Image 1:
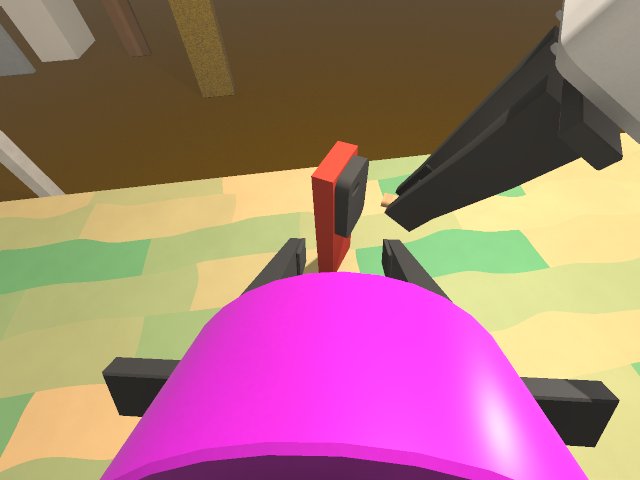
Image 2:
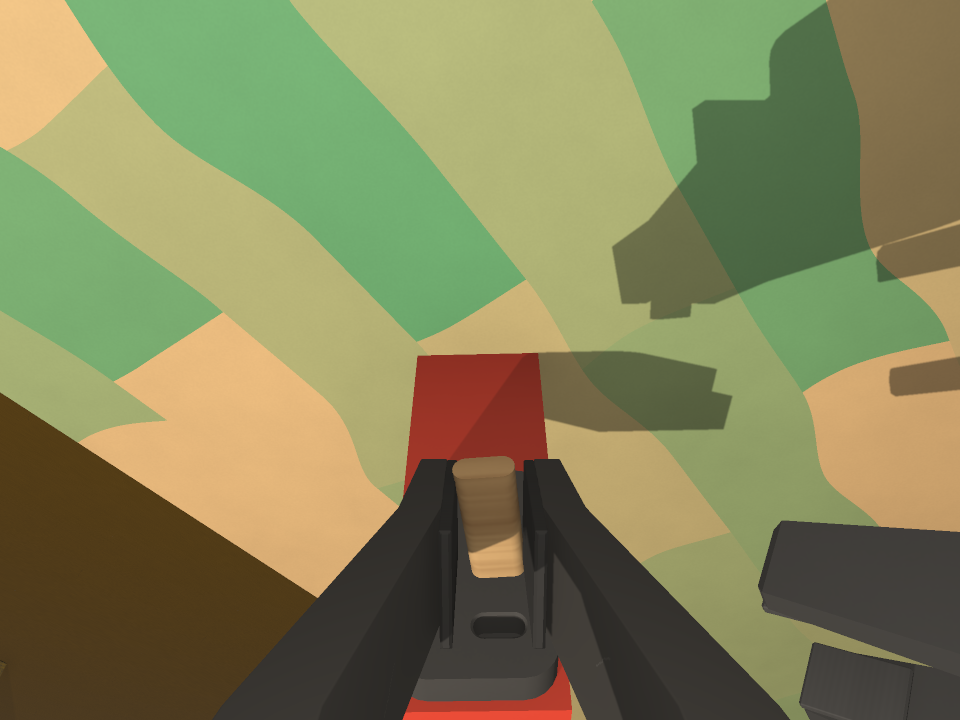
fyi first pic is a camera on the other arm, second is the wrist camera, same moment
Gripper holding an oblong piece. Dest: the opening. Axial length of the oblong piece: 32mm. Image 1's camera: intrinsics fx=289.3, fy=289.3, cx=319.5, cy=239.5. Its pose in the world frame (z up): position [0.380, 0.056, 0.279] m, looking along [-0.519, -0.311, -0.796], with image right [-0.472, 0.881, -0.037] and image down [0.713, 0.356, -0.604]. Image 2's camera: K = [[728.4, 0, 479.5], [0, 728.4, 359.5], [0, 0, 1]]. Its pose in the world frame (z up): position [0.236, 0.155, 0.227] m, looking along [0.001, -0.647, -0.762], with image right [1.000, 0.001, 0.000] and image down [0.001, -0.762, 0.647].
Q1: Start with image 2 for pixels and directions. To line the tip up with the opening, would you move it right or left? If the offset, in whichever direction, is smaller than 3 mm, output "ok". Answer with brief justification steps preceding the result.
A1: Tip at (498, 566), opening at (499, 625)
Gap along the axis ≈ 19.5 mm
Pushed straight in, it lands at (499, 616)
Its miss has a component of 0.7 px right
Scale that way ≈ 4.43 px/mm
Offset = 0.7 / 4.43 = 0.2 mm
Final answer: ok

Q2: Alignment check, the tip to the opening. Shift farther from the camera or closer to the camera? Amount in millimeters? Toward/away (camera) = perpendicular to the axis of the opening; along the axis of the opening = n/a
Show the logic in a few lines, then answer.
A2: Image 2: tip at (498, 566), opening at (499, 625)
Image 1: tip at (382, 199), opening at (356, 188)
Let g be the gap along the axis, d the offset away from image 2's camera, and s the offset to the right in image 2
s ≈ 0.2 mm
In image 2 it looks 11.4 mm out along the axis: 0.49 g + 0.87 d = 11.4
In image 1 it looks 19.3 mm out along the axis: 0.97 g + 0.17 d - 0.17 s = 19.3
Solving: g = 19.6 mm, d = 2.1 mm
Final answer: closer, 2.1 mm

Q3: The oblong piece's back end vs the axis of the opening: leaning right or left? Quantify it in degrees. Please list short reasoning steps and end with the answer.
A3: Tip at (498, 566)
30 mm back along its center line: (484, 473)
If it were straight, that would be at (496, 471)
The difference has a component of 12.4 px left
At about 5.47 px/mm, that's 12.4 / 5.47 = 2.3 mm
Its back end leans asin(2.3 / 30) = 4° that way, so its tip points right
Final answer: left, 4°

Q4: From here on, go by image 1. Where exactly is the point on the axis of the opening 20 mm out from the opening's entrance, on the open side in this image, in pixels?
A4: (384, 197)

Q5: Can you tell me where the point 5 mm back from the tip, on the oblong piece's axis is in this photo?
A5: (390, 201)

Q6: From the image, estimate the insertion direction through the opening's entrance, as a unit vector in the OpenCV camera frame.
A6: [-0.89, -0.33, 0.30]

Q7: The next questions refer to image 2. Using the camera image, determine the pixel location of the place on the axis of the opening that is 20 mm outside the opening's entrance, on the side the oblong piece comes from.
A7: (497, 574)

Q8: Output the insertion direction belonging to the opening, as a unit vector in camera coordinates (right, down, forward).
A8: [0.03, 0.76, 0.65]

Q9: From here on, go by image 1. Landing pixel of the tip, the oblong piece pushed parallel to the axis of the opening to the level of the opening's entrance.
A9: (355, 191)

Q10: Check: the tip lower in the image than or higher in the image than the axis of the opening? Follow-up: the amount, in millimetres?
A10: lower, 1.6 mm
